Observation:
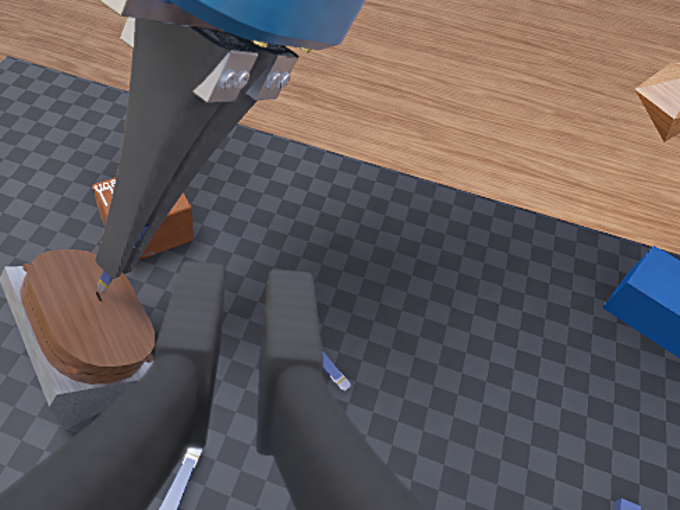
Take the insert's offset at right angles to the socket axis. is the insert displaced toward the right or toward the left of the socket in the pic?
toward the left
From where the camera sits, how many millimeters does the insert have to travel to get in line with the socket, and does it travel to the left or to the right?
0.9 mm, to the right
